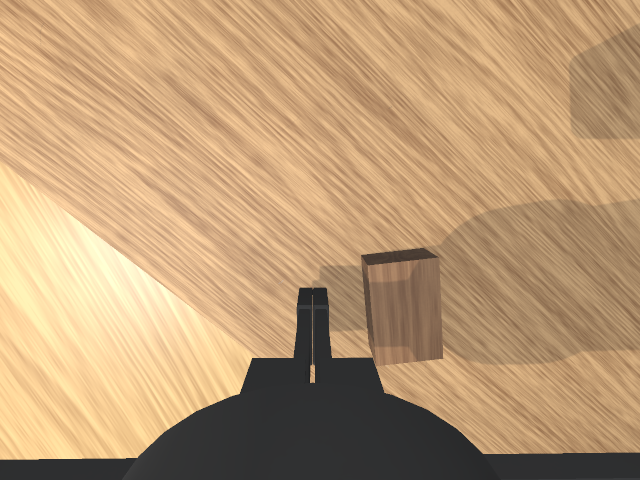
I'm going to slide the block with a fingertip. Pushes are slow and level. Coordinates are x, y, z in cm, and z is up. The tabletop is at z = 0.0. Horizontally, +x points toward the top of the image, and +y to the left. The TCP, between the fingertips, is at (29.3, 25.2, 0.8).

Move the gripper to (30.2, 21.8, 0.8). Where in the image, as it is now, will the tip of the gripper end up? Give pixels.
(386, 294)

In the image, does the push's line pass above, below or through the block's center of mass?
Above it

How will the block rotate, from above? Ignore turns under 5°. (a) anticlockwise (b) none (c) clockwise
c

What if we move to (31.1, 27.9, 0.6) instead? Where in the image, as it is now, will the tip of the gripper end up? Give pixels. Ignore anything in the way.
(253, 276)

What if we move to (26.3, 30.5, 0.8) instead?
(201, 373)
